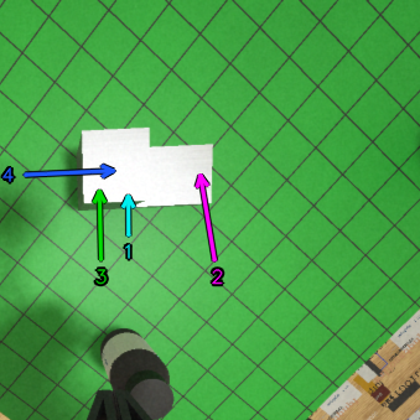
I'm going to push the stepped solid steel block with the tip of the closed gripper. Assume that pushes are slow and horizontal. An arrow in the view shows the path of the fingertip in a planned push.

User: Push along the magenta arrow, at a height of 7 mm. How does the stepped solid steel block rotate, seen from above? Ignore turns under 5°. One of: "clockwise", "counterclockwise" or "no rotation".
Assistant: counterclockwise
